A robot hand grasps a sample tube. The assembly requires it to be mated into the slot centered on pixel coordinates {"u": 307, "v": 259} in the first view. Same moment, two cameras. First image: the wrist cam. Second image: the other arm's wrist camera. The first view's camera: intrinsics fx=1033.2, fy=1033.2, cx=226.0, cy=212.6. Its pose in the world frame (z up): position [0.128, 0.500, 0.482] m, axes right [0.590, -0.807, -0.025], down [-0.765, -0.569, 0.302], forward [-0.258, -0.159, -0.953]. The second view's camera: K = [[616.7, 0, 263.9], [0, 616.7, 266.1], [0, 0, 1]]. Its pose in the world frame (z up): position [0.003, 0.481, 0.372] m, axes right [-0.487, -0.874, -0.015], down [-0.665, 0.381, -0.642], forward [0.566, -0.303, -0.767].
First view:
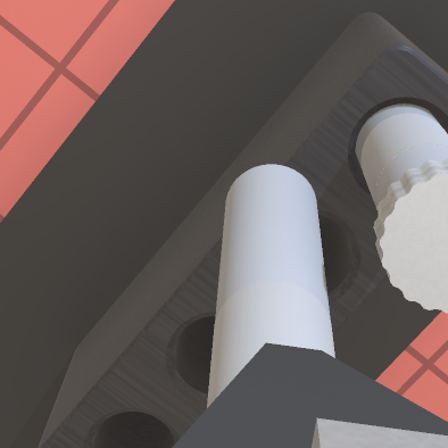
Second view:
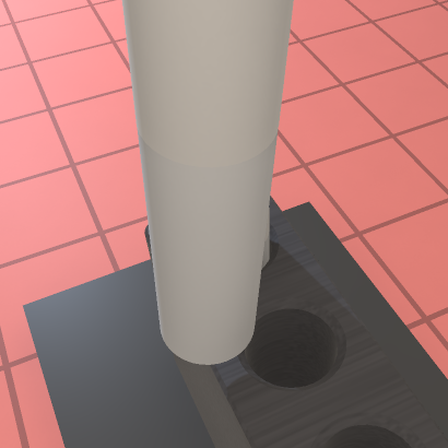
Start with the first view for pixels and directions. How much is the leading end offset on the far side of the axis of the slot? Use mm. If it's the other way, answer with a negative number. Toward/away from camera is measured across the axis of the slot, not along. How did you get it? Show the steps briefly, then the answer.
The first view: leading end at [271, 205], slot at [307, 259]
The second view: leading end at [207, 325], slot at [290, 341]
Let g be the gap along the axis, d the offset away from the first view's camera, and s the offset to the right in the first view
s ≈ -6.9 mm
In the first view it looks -13.0 mm out along the axis: 0.35 g + 0.94 d + 0.04 s = -13.0
In the second view it looks 2.9 mm out along the axis: 0.54 g - 0.22 d + 0.81 s = 2.9
Solving: g = 8.9 mm, d = -16.8 mm
So: -16.8
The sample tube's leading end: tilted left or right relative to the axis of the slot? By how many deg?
Right, 1°
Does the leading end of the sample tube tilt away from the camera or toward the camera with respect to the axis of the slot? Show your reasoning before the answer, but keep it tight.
Leading end at [271, 205]
50 mm back along its center line: [272, 314]
If it were straight, that would be at [275, 288]
The difference has a component of 26.1 px away from the camera
At about 5.21 px/mm, that's 26.1 / 5.21 = 5.0 mm
Its back end leans asin(5.0 / 50) = 6° that way, so its leading end points toward the camera
So: Toward
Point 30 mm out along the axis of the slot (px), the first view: [314, 308]
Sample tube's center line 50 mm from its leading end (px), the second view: [208, 152]
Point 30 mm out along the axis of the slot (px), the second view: [293, 255]
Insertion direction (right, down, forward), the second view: [0.01, 0.64, 0.77]
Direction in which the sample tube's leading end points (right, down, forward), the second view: [-0.07, 0.60, 0.80]
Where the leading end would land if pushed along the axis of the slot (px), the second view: [210, 347]
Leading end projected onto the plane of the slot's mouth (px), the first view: [270, 193]
